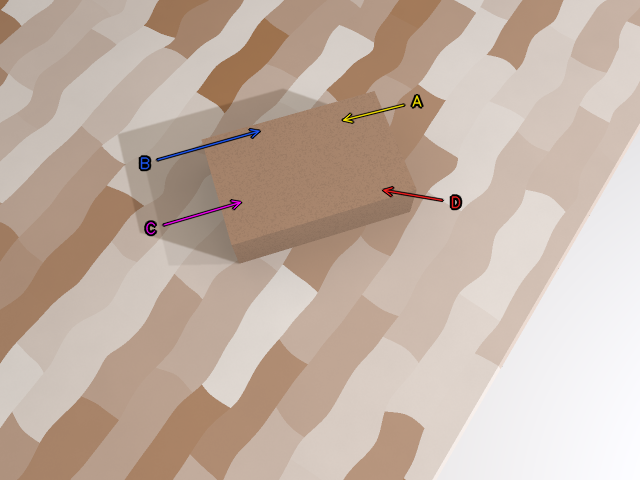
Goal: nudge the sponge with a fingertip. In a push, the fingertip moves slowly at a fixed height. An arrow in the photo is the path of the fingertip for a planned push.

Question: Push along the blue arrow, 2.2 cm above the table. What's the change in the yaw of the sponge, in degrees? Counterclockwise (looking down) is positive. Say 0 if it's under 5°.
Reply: -23
